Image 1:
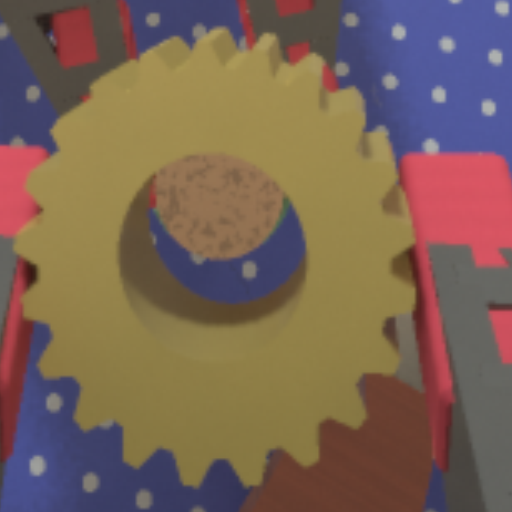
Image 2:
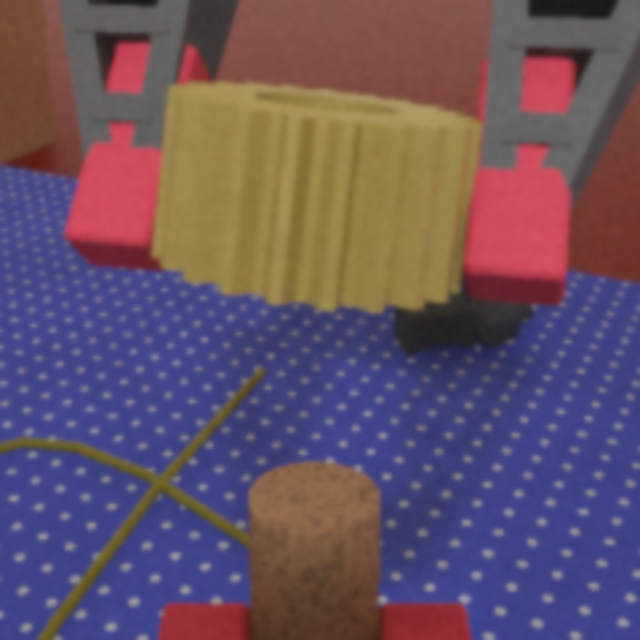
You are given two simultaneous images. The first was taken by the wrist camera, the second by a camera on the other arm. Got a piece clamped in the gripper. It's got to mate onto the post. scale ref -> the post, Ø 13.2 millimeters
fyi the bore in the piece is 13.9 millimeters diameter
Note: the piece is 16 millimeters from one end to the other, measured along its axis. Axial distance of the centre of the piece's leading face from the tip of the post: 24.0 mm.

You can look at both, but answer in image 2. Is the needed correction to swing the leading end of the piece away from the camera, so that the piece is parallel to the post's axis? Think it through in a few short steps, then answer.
If it were straight, the piece would be seen about 70° from end-on
It's seen about 76° from end-on
Its back end leans 76 - 70 = 6° away from the camera, so its leading end points toward the camera
Final answer: Yes

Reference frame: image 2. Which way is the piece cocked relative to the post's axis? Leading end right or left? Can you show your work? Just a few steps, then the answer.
Leading end at [307, 264]
10 mm back along its center line: [318, 162]
If it were straight, that would be at [306, 164]
The difference has a component of 12.0 px right
At about 10.57 px/mm, that's 12.0 / 10.57 = 1.1 mm
Its back end leans asin(1.1 / 10) = 6° that way, so its leading end points left
Final answer: Left
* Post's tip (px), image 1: [219, 187]
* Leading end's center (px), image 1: [229, 212]
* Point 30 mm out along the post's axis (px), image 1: [218, 203]
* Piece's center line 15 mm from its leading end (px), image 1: [212, 253]
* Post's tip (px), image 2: [314, 496]
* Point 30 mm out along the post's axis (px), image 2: [314, 208]
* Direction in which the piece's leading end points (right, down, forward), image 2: [-0.11, 0.99, 0.10]
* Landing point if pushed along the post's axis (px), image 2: [307, 489]
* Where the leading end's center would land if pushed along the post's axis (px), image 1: [228, 197]
